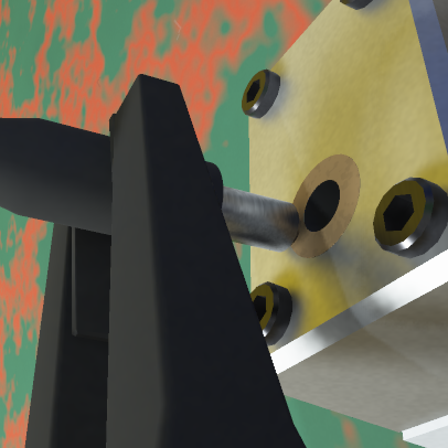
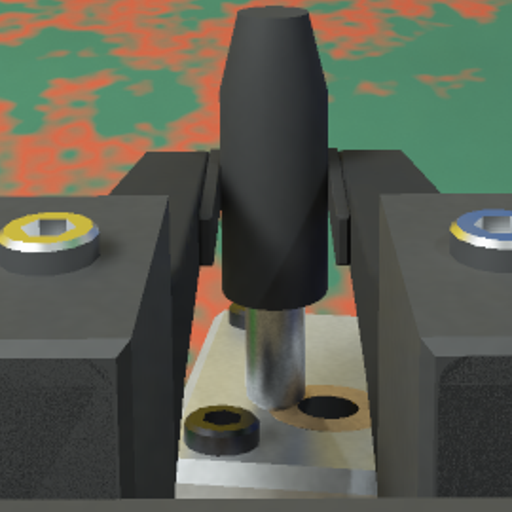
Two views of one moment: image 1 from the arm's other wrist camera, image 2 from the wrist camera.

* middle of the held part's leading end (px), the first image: (289, 228)
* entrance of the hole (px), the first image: (321, 205)
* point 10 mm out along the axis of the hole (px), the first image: (237, 172)
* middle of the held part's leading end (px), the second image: (275, 400)
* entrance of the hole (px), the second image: (328, 407)
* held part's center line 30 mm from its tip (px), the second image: (273, 85)
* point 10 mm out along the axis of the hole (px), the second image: (331, 300)
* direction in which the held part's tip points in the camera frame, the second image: [0.01, 0.99, 0.16]
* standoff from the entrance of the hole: 0.4 mm
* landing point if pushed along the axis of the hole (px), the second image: (275, 404)
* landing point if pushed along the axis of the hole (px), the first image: (292, 229)
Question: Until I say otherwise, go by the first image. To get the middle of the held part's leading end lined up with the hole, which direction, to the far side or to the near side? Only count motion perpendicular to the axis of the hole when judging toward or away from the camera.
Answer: near side
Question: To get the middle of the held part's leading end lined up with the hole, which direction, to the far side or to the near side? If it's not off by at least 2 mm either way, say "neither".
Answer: near side
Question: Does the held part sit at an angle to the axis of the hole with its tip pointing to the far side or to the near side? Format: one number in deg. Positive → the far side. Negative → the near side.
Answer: 4
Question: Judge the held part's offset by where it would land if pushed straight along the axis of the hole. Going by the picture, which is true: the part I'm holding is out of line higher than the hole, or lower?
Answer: lower
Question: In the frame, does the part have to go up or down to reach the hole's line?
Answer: It has to go up in the frame.
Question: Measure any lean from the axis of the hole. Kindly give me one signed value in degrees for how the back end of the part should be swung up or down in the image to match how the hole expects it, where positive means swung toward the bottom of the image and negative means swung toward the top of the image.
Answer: -7°
